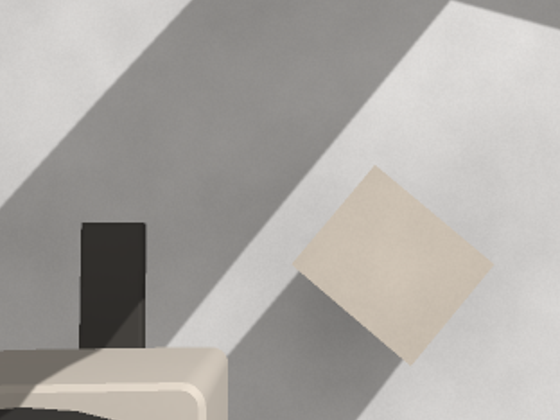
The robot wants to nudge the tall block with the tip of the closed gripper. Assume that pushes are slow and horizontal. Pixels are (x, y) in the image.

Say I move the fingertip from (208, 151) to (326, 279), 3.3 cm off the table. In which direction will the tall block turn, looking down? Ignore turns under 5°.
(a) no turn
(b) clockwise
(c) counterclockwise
c
